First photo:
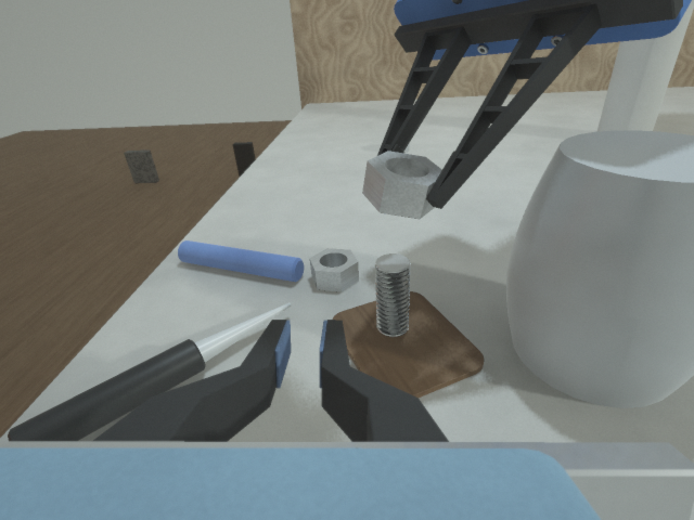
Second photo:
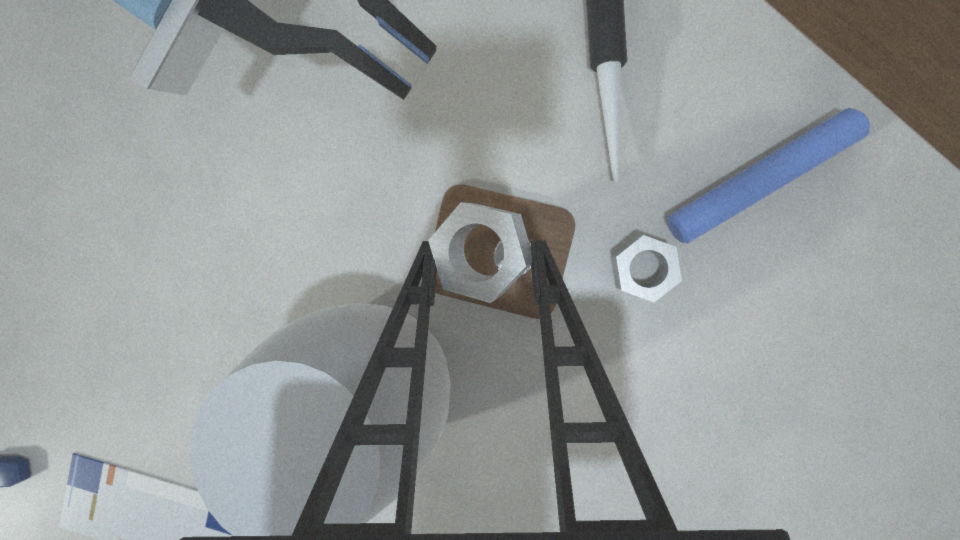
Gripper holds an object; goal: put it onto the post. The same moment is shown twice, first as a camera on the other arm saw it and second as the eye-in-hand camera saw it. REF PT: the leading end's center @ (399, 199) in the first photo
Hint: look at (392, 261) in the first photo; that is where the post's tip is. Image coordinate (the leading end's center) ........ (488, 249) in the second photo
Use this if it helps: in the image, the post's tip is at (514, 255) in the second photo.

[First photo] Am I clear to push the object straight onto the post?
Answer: Not yet. Tilt the object's rear end 10 degrees to the left and 5 degrees away from the viewer, pivoting on its leading end. Move the object 2.8 mm to the left and 6.7 mm away from the viewer. Then push it straight on.
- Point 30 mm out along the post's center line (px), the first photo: (392, 198)
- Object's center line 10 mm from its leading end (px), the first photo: (405, 176)
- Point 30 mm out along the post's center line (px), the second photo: (511, 257)
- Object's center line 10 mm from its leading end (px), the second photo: (479, 251)
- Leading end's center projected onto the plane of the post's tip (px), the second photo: (496, 249)
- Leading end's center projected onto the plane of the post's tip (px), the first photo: (399, 270)
